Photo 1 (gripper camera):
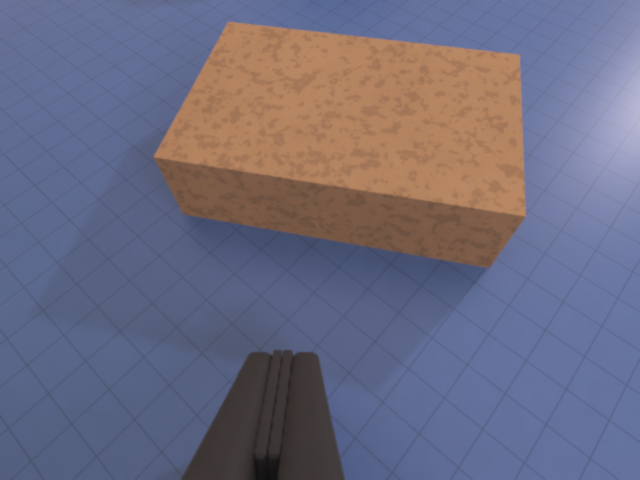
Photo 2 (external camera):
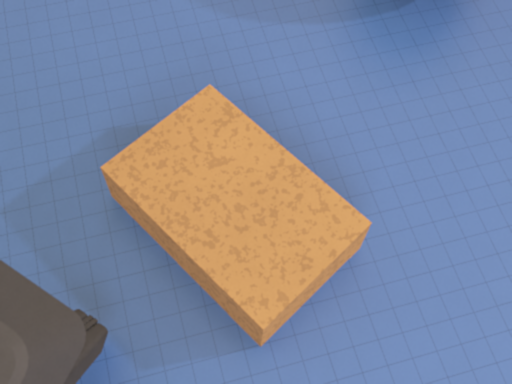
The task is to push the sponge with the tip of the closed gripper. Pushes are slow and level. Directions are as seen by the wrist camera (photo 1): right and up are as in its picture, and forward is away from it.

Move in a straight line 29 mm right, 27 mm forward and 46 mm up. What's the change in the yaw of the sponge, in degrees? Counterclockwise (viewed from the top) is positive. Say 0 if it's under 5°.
15
